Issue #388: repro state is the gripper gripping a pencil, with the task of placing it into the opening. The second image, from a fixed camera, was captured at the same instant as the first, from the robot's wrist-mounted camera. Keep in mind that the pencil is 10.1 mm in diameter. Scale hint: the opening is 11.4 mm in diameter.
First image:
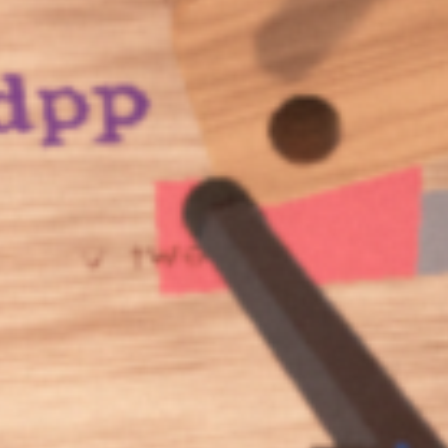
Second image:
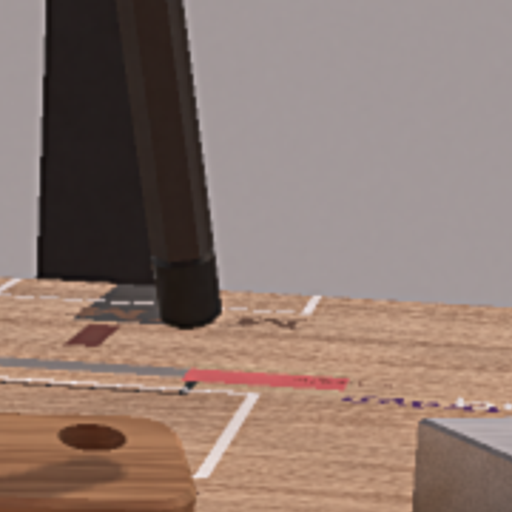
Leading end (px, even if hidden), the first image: [215, 208]
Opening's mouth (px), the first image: [305, 130]
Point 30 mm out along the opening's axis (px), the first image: [323, 209]
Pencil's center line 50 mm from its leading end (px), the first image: [313, 341]
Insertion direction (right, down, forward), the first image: [-0.15, -0.47, 0.87]
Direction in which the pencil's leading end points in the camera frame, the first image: [-0.34, -0.39, 0.86]
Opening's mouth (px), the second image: [92, 437]
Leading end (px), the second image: [191, 319]
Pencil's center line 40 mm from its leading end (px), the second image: [160, 79]
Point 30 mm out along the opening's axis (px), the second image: [104, 263]
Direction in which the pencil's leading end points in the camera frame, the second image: [0.13, 0.86, 0.49]
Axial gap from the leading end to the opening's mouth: 21.3 mm
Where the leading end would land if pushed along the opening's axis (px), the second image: [181, 441]
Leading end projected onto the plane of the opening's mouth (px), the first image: [209, 152]
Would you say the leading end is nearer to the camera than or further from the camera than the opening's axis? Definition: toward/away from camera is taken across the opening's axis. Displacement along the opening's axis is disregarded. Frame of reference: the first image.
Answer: Further
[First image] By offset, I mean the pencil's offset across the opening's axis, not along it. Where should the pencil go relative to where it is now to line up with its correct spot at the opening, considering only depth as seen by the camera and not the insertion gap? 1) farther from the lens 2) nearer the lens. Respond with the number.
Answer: 2
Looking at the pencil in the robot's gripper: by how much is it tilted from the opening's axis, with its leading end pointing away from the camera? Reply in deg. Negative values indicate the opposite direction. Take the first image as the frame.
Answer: 3
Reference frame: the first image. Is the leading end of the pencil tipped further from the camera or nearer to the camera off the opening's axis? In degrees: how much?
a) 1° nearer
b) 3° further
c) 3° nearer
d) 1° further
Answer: b
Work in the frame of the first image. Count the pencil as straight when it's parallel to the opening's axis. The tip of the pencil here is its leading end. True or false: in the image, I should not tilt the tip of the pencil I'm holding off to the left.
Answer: True
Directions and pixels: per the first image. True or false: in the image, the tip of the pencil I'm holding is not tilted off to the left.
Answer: False
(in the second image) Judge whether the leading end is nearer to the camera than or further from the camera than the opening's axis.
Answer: Further
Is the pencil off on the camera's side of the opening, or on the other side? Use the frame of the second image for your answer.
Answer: the other side
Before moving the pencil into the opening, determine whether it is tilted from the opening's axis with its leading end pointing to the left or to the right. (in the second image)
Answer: Right
